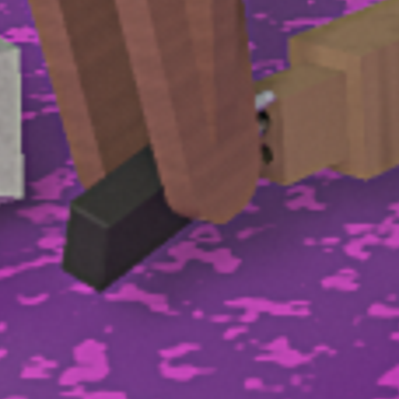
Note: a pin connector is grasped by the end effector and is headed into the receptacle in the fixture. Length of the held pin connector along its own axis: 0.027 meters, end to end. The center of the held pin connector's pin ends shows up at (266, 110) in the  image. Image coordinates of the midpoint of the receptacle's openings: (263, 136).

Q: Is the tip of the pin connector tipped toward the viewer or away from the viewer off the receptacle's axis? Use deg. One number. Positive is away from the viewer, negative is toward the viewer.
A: 1
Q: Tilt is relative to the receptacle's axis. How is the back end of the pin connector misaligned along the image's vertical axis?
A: Tilted down
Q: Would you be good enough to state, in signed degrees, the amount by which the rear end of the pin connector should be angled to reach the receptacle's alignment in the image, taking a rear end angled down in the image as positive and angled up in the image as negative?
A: -11°
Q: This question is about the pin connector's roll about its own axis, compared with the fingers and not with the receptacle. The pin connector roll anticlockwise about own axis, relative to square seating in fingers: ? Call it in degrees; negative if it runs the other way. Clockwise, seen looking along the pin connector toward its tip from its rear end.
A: -21
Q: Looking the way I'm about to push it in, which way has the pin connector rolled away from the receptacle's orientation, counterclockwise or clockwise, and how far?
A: Clockwise, 21°.
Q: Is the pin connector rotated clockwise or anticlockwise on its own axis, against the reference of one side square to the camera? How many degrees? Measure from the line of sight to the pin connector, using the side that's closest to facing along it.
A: 31 degrees anticlockwise
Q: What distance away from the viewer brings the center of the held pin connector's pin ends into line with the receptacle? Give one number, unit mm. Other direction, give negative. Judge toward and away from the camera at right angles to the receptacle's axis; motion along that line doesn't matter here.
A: 2.4
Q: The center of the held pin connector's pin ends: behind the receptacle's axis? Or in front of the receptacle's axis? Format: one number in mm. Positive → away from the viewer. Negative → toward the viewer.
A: -2.4
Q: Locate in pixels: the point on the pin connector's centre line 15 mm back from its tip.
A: (167, 185)
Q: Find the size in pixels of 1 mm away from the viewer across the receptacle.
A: 7.1
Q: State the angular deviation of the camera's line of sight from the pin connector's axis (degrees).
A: 48
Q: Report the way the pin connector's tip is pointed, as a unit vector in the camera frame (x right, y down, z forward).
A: [0.47, -0.43, 0.77]
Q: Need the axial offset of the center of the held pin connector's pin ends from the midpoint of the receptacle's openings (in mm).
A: 0.5
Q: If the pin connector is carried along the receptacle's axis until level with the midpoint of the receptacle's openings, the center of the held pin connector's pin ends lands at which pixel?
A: (269, 109)
